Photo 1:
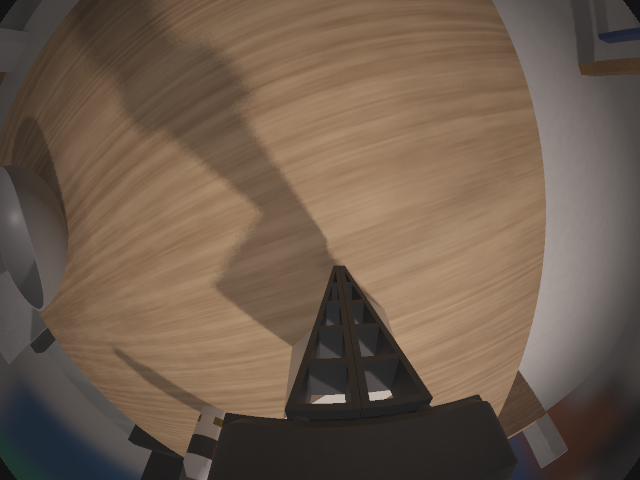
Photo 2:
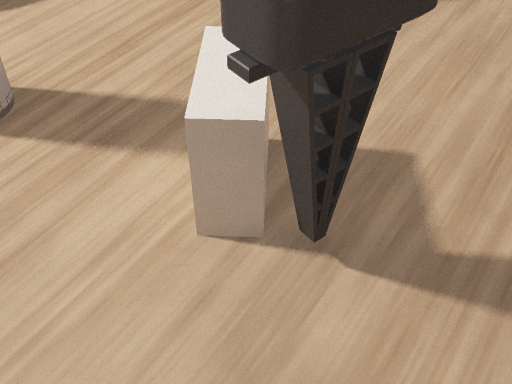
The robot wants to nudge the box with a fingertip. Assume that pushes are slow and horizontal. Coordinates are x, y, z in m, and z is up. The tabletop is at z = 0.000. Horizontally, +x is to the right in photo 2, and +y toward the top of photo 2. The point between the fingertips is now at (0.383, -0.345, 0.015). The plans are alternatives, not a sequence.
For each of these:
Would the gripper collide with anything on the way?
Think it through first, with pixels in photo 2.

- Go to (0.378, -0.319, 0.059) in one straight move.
Path of the gripper's tip: (312, 232) to (304, 130)
Height above the table: 0.015 m to 0.059 m
Nothing is in the way.
Answer: No.

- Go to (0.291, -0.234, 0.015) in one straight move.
Path of the gripper's tip: (312, 232) to (157, 103)
Height above the table: 0.015 m to 0.015 m
After 0.013 m, a finger hits the box at (264, 120).
Answer: Yes.

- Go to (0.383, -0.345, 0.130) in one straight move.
Path of the gripper's tip: (312, 232) to (333, 17)
Height above the table: 0.015 m to 0.130 m
Nothing is in the way.
Answer: No.

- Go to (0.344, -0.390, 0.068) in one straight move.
Path of the gripper's tip: (312, 232) to (228, 227)
Height above the table: 0.015 m to 0.068 m
Nothing is in the way.
Answer: No.
